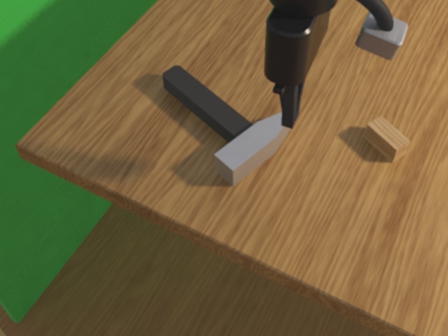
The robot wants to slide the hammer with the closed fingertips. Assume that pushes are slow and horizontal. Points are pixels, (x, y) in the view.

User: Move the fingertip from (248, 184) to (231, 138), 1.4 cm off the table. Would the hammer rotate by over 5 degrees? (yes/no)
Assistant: yes
